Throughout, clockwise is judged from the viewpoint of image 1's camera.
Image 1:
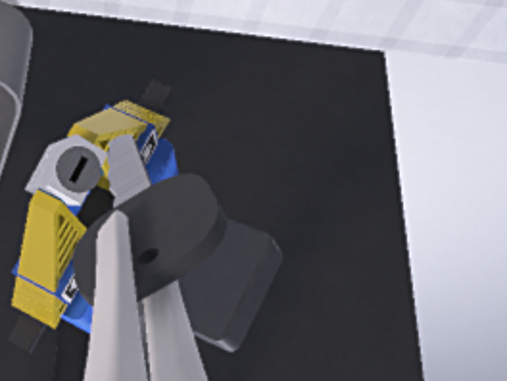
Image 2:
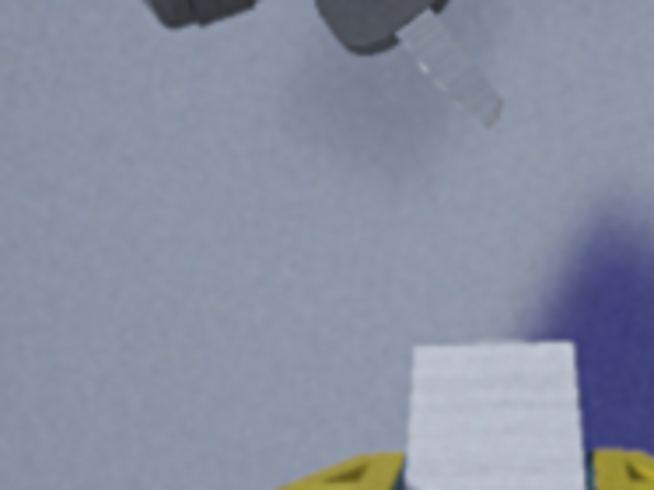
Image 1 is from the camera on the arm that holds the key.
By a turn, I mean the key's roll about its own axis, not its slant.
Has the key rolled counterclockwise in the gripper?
No
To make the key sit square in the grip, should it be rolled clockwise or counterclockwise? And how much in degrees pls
24° counterclockwise
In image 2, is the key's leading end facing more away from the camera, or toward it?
Toward
